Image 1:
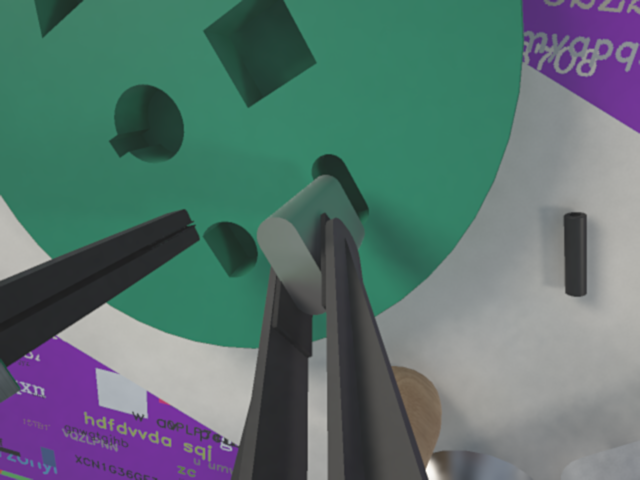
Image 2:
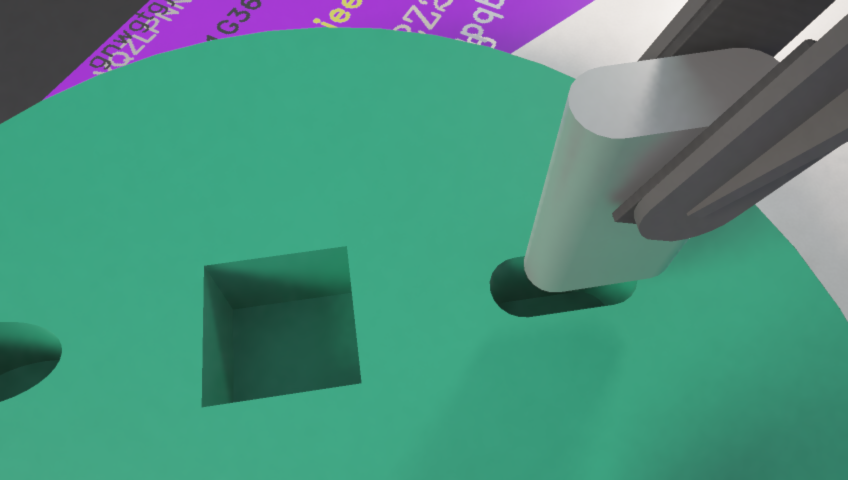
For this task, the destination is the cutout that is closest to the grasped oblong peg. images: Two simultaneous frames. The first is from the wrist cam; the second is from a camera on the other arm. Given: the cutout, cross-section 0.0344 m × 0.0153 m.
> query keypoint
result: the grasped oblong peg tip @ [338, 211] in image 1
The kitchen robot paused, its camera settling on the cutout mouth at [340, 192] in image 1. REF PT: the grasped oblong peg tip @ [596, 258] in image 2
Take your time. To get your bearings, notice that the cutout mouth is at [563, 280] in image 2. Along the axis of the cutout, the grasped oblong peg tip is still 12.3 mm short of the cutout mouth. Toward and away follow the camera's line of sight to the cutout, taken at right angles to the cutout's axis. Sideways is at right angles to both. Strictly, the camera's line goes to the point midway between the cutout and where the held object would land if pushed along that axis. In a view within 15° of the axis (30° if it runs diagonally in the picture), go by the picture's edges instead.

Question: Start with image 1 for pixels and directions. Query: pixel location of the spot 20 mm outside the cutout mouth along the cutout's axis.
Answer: [332, 204]

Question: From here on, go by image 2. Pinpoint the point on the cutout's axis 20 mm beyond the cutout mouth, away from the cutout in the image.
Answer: [580, 238]

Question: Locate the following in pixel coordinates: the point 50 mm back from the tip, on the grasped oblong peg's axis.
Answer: [669, 115]

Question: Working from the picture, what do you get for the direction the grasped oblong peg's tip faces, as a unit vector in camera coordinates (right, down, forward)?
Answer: [0.03, 0.45, 0.89]

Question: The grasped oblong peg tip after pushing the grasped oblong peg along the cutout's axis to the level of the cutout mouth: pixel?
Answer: [585, 283]

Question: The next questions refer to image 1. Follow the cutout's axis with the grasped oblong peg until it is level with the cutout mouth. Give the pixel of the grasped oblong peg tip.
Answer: [342, 203]

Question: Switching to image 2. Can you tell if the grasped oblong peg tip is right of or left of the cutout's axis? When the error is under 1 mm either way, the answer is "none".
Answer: right

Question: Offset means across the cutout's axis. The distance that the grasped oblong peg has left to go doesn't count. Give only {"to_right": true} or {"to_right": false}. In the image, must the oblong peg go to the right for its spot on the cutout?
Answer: {"to_right": false}

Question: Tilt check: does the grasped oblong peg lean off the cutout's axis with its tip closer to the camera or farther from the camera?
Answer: farther

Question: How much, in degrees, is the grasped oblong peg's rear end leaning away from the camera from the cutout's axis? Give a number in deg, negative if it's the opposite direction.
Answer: -3

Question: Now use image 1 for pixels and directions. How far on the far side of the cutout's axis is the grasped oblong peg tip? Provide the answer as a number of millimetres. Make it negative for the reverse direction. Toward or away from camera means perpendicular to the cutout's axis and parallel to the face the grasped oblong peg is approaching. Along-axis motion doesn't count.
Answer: 3.6
